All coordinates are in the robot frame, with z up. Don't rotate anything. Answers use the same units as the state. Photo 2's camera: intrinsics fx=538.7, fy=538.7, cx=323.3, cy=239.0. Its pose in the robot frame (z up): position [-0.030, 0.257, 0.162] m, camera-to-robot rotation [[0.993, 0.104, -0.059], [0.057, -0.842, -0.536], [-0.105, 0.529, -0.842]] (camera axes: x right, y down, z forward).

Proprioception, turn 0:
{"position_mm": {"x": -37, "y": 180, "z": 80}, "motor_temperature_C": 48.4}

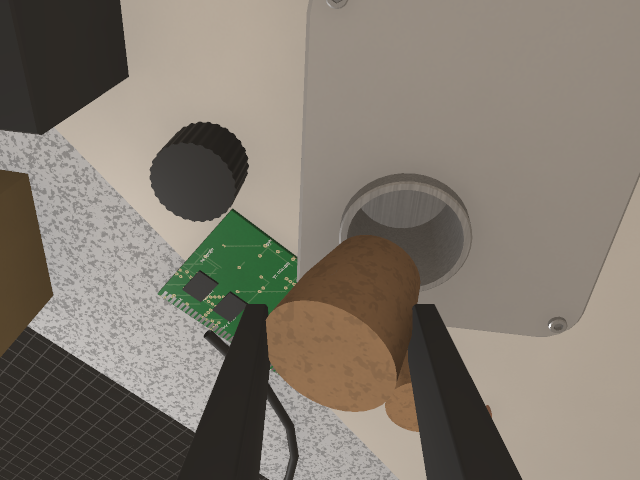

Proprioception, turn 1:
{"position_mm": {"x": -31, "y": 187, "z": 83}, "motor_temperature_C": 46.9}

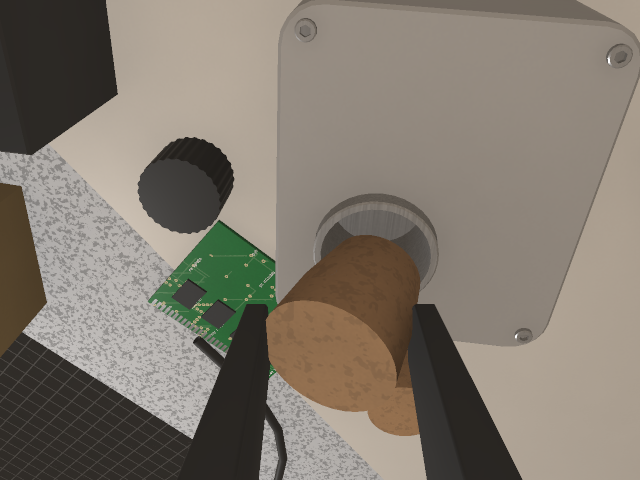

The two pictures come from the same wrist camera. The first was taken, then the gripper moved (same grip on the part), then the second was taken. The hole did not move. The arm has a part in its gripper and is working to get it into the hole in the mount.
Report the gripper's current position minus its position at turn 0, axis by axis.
{"x": 6, "y": 7, "z": 3}
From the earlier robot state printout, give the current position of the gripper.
{"x": -31, "y": 187, "z": 83}
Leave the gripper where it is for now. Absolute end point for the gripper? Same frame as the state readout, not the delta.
{"x": -31, "y": 187, "z": 83}
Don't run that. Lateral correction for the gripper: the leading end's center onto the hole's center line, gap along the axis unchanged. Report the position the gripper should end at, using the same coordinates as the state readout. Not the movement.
{"x": -31, "y": 187, "z": 83}
